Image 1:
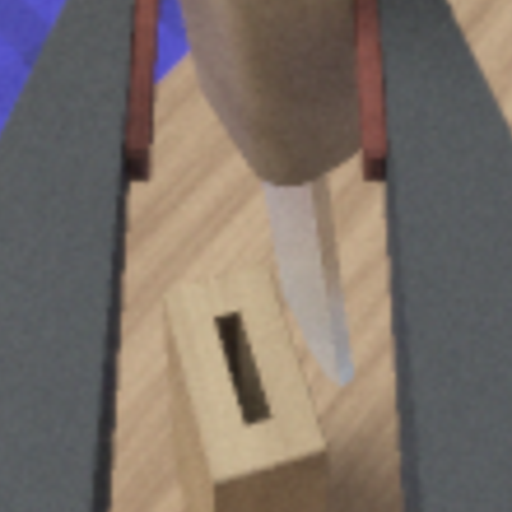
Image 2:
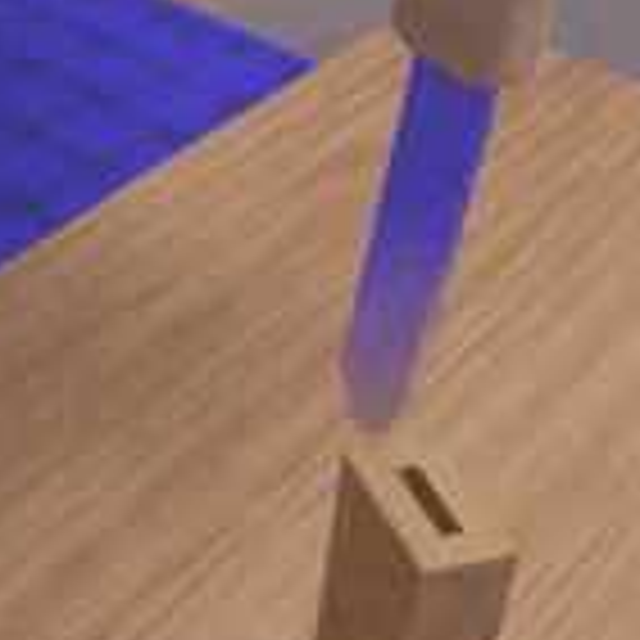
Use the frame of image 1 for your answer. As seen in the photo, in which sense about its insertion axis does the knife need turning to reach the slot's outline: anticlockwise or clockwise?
clockwise
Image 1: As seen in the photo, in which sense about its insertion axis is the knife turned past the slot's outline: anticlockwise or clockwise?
anticlockwise
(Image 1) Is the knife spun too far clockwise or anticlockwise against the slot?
anticlockwise
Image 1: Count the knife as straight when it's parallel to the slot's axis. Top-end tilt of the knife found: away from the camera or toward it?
The top end is tilted 2° toward the camera.
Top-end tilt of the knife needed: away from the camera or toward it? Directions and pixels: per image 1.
The top end needs tilting 2° away from the camera.
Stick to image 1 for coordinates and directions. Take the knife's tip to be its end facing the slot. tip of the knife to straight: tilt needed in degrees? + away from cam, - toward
-2°
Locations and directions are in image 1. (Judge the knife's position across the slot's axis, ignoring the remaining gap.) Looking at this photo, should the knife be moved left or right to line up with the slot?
It should be moved left.
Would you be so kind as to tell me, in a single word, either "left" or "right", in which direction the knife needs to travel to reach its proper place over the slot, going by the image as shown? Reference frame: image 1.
left
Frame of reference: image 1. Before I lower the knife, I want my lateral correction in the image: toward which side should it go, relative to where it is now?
The left.
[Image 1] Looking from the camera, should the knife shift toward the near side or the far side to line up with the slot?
Far side
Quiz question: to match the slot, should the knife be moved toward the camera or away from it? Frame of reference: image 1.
Away from it
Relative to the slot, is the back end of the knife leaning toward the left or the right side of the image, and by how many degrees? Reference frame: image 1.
Toward the left side, 6 degrees
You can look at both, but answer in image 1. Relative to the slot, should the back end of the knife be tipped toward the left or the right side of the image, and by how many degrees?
Toward the right side, 6 degrees
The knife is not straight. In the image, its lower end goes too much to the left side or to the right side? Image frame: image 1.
right
